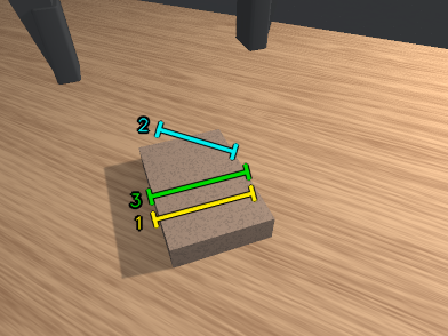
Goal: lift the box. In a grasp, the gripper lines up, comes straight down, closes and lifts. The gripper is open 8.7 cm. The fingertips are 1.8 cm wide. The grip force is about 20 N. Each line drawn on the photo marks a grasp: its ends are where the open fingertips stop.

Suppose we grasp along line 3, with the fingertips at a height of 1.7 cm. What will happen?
It's held firmly, and lifts cleanly.
